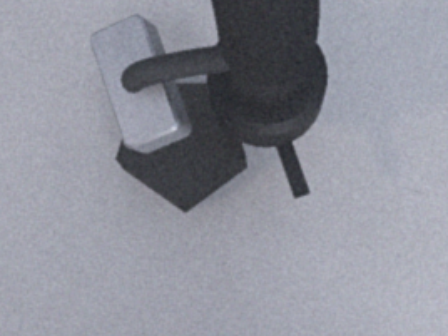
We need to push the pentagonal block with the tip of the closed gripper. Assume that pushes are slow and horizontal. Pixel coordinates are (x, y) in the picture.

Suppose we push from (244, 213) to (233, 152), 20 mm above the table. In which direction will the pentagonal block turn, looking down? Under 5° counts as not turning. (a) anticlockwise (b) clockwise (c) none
a
